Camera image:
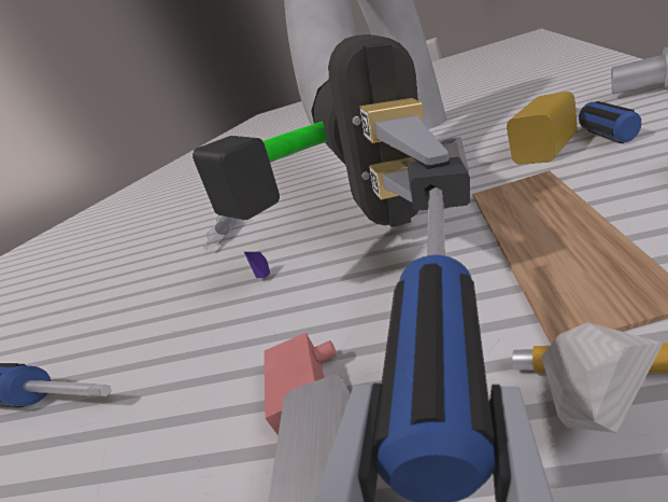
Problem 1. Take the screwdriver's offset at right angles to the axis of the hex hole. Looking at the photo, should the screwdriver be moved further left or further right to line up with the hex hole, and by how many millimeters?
Further left, 1.9 mm
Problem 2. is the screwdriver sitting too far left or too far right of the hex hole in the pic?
too far right
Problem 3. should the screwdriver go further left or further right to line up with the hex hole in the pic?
further left
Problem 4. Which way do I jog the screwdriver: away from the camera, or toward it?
away
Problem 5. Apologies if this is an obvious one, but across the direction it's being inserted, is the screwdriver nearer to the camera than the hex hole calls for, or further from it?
nearer
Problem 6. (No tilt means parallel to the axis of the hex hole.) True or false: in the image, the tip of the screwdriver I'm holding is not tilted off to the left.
True
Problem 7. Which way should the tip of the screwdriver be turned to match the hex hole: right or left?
Left
